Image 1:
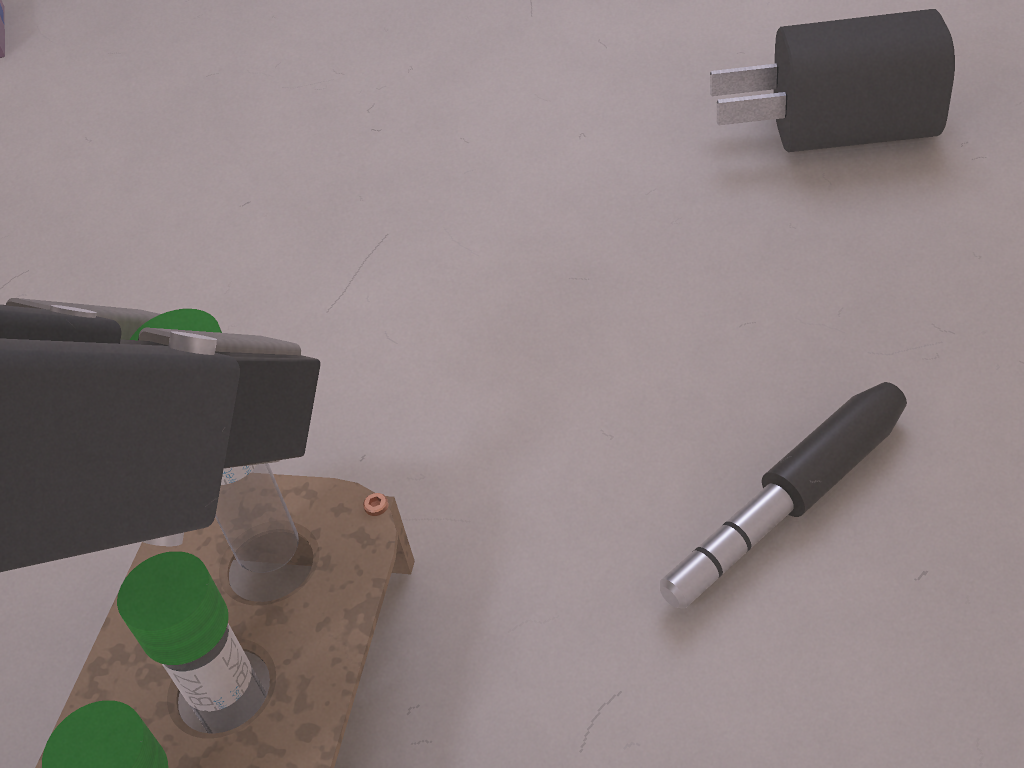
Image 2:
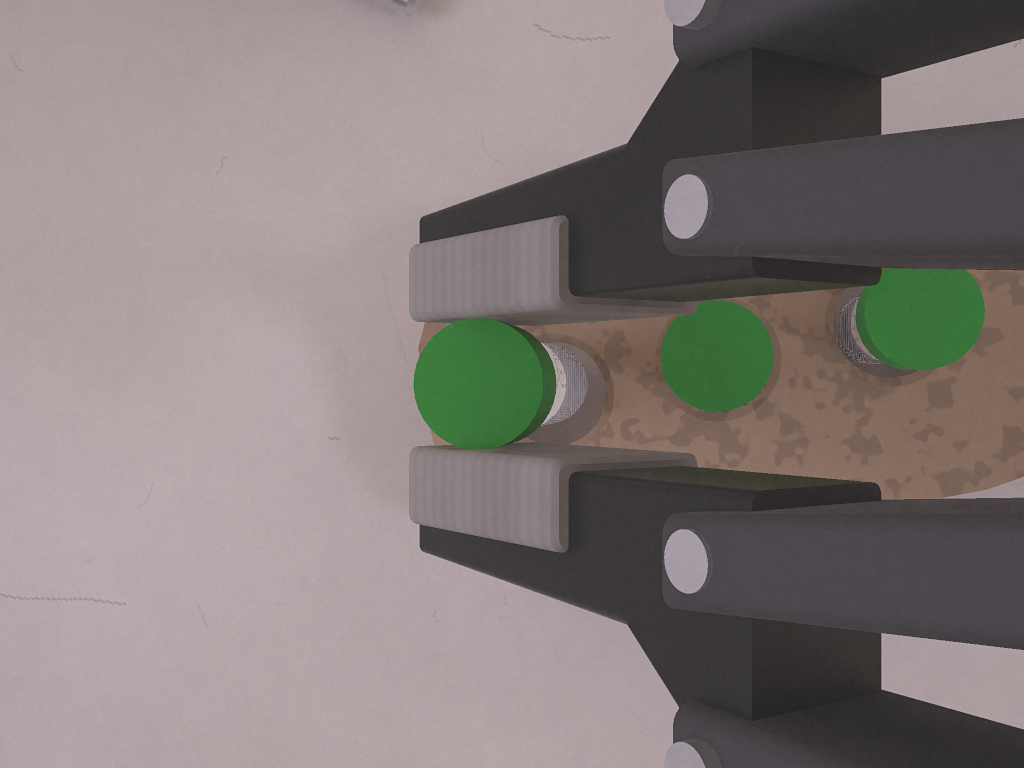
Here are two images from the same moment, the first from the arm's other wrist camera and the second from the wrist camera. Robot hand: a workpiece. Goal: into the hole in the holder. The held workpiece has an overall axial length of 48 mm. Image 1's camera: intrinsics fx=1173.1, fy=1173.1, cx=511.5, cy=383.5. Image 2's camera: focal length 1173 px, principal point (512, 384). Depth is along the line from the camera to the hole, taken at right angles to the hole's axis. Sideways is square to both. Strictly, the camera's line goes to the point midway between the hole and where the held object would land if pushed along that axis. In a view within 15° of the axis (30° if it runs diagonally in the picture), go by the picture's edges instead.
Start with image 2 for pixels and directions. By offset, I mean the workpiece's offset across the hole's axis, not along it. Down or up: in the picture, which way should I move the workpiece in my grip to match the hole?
down
